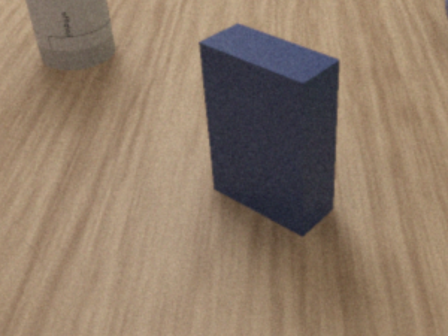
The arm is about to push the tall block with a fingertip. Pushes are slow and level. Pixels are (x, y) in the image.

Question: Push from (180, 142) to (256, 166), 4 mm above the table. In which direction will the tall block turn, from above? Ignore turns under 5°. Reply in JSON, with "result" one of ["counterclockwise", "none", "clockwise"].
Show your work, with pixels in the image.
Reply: In the image, it goes mostly right.
The center of mass is at (270, 131). Projected to the push's height, it's at (272, 192).
The push's line passes above the center of mass.
Pushing right, above the center of mass, turns it clockwise.
Answer: {"result": "clockwise"}
